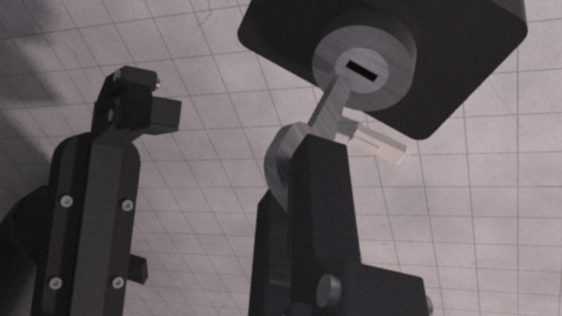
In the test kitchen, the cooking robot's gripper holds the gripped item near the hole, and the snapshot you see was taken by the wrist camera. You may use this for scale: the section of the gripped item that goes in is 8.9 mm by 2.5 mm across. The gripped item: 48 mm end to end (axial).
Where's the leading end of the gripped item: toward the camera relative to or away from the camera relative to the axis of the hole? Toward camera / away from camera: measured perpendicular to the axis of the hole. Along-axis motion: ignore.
away

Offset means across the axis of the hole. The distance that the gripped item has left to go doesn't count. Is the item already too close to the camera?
No

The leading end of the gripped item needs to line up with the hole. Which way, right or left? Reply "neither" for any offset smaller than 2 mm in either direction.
right

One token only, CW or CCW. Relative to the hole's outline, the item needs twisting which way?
CCW

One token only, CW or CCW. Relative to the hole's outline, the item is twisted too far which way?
CW

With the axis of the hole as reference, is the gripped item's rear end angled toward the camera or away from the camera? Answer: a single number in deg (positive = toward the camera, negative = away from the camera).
1

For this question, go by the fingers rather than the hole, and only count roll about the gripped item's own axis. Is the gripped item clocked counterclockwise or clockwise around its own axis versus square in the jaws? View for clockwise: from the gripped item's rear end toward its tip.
clockwise
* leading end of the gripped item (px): [347, 82]
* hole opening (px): [361, 71]
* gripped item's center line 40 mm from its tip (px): [299, 178]
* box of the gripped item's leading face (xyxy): [340, 77, 353, 88]
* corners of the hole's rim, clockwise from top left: [349, 59], [378, 75], [373, 82], [345, 66]
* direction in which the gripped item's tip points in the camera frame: [0.33, -0.62, 0.71]
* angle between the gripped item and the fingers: 21°
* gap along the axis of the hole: 2.6 mm
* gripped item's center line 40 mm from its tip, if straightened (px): [314, 185]
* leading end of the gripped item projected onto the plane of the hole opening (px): [348, 77]
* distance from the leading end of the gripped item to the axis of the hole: 4.4 mm
